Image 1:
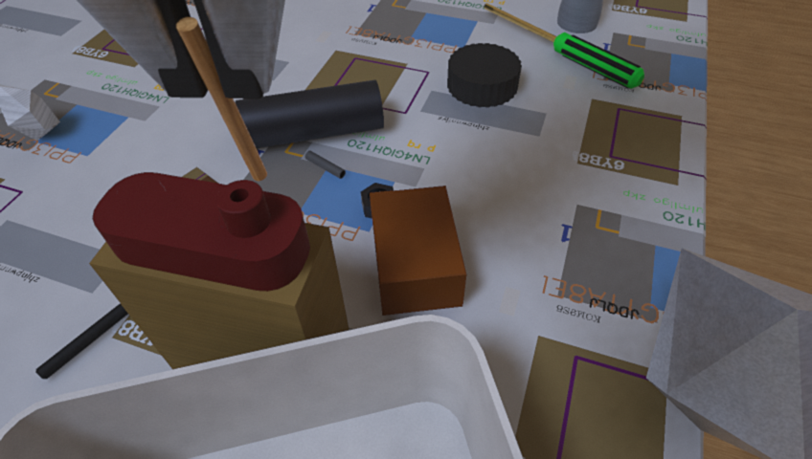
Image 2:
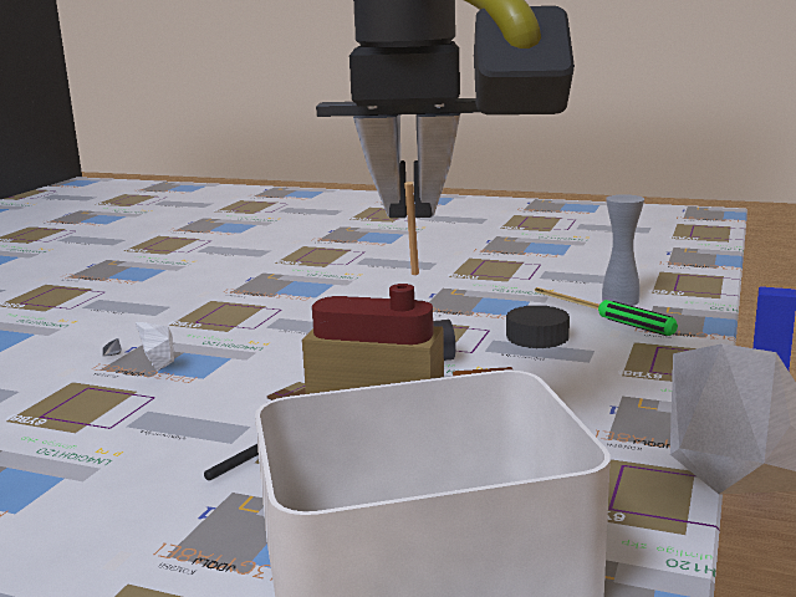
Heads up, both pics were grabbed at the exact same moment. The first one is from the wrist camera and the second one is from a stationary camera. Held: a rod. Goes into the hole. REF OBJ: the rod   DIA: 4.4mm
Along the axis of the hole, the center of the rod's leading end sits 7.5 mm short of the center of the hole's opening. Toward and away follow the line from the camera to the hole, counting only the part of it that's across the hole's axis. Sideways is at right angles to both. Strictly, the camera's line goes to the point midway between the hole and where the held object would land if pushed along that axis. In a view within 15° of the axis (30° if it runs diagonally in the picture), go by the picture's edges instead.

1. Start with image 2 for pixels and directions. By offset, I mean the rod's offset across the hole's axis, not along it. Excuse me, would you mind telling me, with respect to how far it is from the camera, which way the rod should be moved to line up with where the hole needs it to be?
Nearer the camera
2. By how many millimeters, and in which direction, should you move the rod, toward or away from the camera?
1 mm toward the camera
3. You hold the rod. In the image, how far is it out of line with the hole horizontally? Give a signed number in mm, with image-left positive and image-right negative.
-8 mm
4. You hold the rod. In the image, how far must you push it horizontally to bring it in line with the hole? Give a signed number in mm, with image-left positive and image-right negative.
+8 mm
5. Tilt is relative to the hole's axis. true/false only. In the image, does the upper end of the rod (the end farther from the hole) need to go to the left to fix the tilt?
false
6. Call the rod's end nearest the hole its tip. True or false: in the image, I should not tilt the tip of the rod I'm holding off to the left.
False
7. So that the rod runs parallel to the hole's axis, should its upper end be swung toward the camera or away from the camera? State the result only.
Away
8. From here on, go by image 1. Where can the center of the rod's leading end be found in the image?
(259, 174)
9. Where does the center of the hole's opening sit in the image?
(239, 195)
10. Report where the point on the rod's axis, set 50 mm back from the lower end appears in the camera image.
(194, 39)
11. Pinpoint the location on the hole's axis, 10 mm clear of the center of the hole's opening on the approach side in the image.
(230, 171)
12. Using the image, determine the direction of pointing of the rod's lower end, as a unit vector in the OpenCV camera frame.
[0.05, 0.50, 0.87]
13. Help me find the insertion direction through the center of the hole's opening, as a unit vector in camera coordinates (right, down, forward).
[0.02, 0.64, 0.77]
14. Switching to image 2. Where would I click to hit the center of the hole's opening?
(401, 287)
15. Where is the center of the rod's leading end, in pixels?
(415, 273)
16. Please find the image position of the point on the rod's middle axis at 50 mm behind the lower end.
(409, 190)
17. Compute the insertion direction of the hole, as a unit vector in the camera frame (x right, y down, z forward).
[0.03, 0.95, 0.32]
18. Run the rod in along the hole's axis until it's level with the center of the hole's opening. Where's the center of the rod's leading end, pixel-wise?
(415, 286)
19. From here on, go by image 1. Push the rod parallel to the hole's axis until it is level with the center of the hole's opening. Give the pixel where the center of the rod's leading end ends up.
(265, 192)
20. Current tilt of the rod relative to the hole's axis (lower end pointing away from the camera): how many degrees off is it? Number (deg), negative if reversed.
8
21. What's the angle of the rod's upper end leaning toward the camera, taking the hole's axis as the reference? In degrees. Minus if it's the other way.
8
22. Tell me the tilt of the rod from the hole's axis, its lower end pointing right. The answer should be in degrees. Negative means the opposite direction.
6
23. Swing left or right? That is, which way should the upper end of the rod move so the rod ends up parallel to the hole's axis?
Right
